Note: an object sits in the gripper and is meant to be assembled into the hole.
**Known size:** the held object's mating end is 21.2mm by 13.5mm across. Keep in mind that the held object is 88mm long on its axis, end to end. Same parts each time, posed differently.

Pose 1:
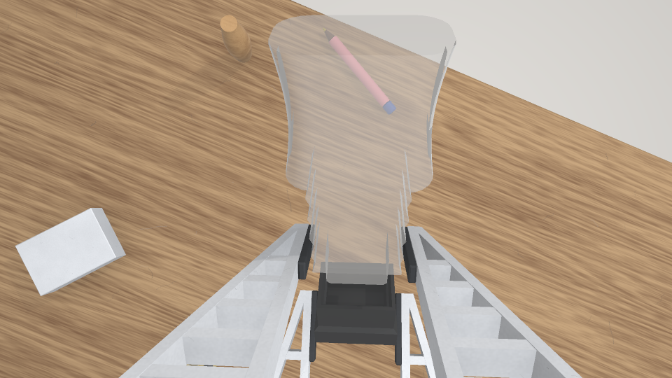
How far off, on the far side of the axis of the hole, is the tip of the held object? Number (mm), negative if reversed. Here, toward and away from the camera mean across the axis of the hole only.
0.0
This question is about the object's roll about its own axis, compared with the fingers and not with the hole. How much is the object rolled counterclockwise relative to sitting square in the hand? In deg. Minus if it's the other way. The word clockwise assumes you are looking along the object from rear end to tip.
0
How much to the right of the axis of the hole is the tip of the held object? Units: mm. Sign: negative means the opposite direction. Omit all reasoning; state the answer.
0.0
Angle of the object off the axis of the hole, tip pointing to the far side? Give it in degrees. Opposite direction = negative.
0
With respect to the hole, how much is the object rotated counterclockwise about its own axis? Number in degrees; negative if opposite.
0
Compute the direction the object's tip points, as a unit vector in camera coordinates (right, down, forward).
[0.02, 0.74, 0.67]

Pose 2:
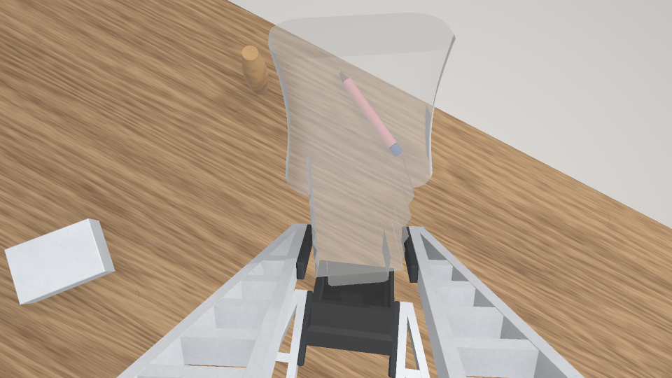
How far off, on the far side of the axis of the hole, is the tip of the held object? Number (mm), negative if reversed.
3.0
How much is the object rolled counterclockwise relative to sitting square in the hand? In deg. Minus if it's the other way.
8
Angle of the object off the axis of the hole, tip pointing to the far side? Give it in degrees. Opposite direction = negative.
9
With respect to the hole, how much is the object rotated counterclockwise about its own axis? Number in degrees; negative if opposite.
11
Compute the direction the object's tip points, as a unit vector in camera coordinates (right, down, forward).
[0.02, 0.74, 0.67]
